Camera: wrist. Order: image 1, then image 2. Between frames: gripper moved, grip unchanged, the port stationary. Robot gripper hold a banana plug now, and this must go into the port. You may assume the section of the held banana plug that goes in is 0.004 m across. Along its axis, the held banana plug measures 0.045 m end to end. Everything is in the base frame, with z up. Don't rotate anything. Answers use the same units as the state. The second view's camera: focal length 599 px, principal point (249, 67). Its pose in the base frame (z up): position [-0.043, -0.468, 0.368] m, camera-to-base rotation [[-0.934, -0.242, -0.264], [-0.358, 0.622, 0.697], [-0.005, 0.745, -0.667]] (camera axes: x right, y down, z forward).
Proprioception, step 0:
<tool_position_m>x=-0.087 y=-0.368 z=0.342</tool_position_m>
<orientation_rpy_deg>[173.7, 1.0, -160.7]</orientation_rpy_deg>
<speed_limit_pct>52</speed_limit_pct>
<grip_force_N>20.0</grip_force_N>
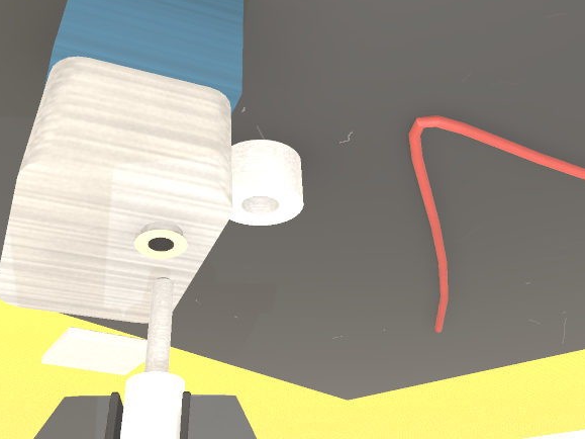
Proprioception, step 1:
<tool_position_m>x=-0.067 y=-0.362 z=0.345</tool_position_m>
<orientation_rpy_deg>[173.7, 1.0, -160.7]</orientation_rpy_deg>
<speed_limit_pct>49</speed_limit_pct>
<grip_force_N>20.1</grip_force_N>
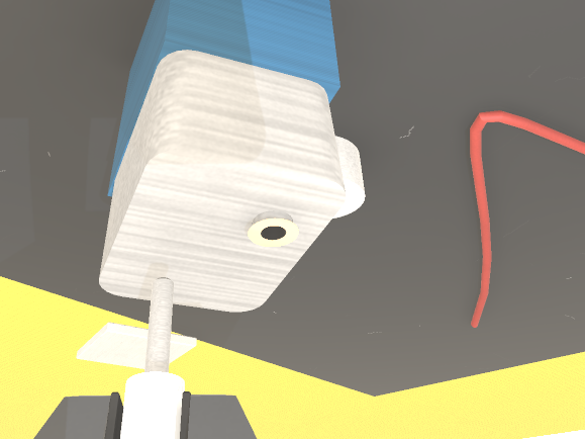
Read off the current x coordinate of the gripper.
-0.067 m
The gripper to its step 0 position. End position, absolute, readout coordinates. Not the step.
x=-0.087 y=-0.368 z=0.342
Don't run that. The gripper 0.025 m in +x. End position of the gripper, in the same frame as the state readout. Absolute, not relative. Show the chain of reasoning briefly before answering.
Now at x=-0.067 y=-0.362 z=0.345
Move by x=0.025 y=0.000 z=0.000
x: -0.067 + 0.025 = -0.042
y: -0.362 + 0.000 = -0.362
z: 0.345 + 0.000 = 0.345
Answer: x=-0.042 y=-0.362 z=0.345
